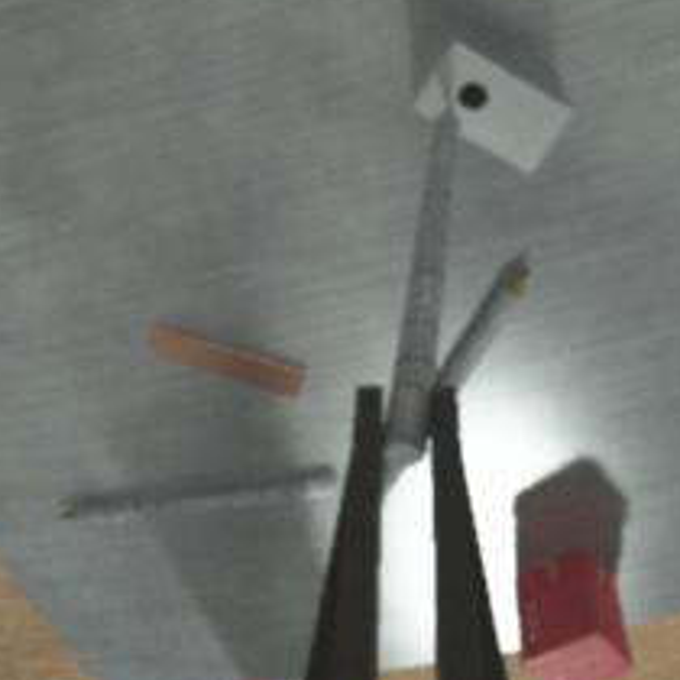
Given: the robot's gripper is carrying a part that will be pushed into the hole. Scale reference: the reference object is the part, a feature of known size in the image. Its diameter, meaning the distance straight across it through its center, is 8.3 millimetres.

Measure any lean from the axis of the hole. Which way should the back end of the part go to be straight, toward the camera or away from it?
Toward the camera, by 2°.
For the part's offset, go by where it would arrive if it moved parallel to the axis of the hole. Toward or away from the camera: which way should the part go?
Toward the camera
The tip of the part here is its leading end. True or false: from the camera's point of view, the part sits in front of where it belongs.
False
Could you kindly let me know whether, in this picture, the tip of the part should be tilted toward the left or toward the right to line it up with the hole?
The tip should be tilted toward the left.
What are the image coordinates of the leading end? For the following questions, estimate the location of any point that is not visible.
(450, 108)
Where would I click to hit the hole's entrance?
(472, 96)
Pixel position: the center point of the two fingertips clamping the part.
(406, 408)
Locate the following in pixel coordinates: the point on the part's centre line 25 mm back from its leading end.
(445, 144)
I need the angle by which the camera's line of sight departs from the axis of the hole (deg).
21
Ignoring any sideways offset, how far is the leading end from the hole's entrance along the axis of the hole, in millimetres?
Unclear at this size: probably 0 to 16 mm. A closer look would help.
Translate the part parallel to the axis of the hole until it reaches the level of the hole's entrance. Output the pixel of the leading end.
(450, 108)
